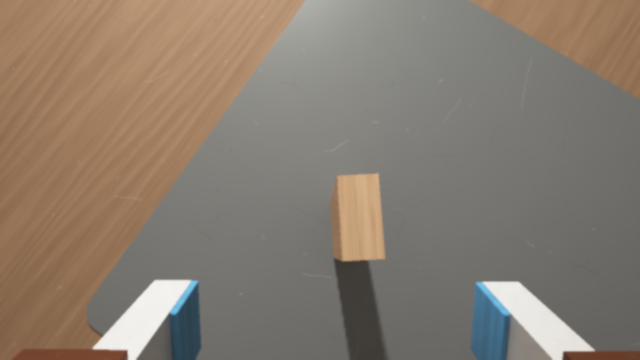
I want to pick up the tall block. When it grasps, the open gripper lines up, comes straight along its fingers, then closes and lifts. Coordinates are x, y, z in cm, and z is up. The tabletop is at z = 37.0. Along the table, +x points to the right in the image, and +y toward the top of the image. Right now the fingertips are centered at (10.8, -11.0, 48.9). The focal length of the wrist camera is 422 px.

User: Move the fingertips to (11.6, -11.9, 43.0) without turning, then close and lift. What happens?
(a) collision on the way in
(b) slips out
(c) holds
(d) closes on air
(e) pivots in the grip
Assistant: d

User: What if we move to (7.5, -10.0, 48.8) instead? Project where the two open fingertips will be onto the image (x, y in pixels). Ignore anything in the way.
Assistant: (93, 277) and (361, 279)

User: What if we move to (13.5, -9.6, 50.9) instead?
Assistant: (288, 266) and (602, 268)

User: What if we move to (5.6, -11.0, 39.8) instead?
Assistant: (147, 288) and (306, 288)

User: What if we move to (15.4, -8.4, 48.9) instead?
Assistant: (353, 227) and (615, 228)

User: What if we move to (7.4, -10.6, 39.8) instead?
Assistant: (183, 279) and (342, 279)

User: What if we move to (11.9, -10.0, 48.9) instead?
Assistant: (238, 279) and (506, 280)

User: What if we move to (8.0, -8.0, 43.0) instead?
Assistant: (177, 226) and (358, 226)

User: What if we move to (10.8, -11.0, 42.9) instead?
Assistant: (238, 293) and (422, 294)
